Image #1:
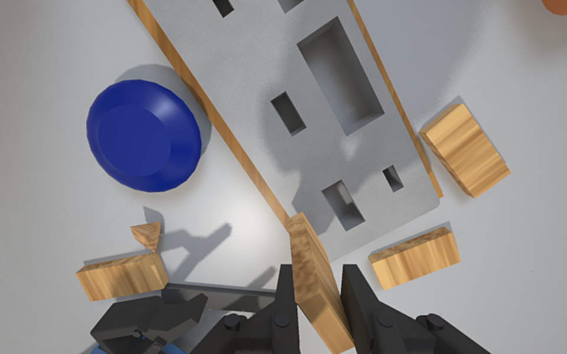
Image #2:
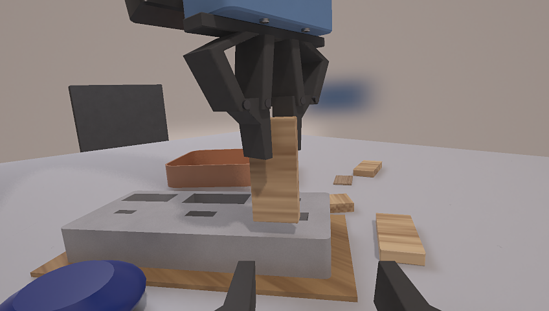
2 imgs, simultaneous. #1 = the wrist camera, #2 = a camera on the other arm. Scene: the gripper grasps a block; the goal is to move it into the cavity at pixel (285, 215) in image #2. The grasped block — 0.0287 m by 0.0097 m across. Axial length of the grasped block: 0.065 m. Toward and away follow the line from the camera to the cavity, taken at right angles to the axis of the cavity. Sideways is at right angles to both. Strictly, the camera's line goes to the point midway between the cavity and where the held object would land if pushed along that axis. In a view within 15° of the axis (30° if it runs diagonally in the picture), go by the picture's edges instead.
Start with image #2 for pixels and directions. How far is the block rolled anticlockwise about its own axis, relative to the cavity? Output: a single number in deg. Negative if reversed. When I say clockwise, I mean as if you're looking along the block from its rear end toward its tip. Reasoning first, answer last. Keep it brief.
Across its tip, its midline runs from [256, 218] to [298, 220]
Matched to the cavity, that would run from [256, 219] to [298, 220]
So it's rolled about 2° clockwise
So: -2
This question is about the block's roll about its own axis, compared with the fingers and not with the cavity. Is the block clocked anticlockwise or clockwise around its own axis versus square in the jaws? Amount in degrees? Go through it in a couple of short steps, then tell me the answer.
Across its tip, its midline runs from [256, 218] to [298, 220]
Square in the fingers, that would run from [261, 214] to [293, 225]
So it's rolled about 30° anticlockwise
So: anticlockwise, 30 degrees
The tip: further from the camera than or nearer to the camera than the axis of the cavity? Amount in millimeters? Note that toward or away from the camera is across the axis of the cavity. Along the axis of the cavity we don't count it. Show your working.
Image #2: tip at [276, 219], cavity at [285, 215]
Image #1: tip at [306, 232], cavity at [343, 206]
Let g be the gap along the axis, d the offset away from image #2's camera, and s the offset to the right in image #2
s ≈ -6.1 mm
In image #2 it looks -2.2 mm out along the axis: 0.92 g + 0.4 d + 0.01 s = -2.2
In image #1 it looks -27.6 mm across the axis (right is positive): 0.99 d + 0.16 s = -27.6
Solving: g = 9.4 mm, d = -26.9 mm
So: nearer, 26.9 mm
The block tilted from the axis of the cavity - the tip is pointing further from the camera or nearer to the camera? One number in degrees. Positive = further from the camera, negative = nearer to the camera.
-1
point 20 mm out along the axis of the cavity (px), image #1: [352, 220]
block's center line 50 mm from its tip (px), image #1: [320, 294]
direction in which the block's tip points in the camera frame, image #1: [-0.02, -0.27, 0.96]
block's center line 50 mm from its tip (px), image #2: [273, 142]
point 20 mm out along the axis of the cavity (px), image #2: [284, 190]
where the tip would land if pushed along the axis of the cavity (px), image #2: [277, 233]
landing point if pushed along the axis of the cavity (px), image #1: [305, 225]
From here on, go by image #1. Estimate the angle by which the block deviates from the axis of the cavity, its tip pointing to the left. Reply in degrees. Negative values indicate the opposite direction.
+1
